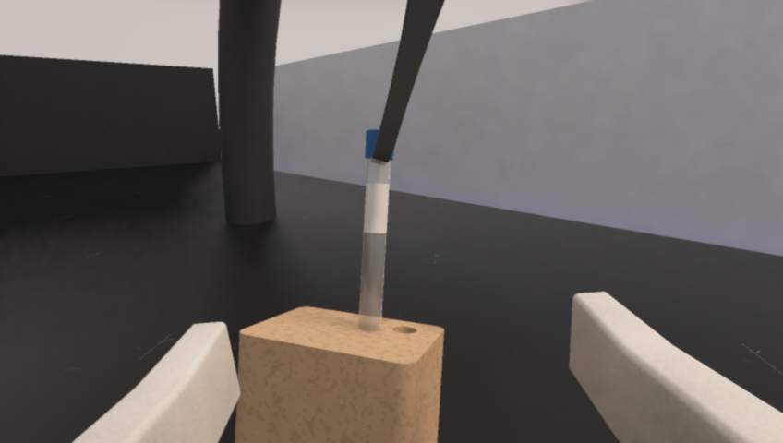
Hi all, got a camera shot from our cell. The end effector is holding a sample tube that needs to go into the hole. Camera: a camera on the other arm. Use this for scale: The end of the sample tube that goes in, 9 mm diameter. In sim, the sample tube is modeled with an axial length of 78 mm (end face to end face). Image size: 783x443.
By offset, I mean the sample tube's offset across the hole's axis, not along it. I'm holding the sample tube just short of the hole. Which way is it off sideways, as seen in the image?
Left.

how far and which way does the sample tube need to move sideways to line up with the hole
14.1 mm right

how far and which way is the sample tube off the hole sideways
14.1 mm left
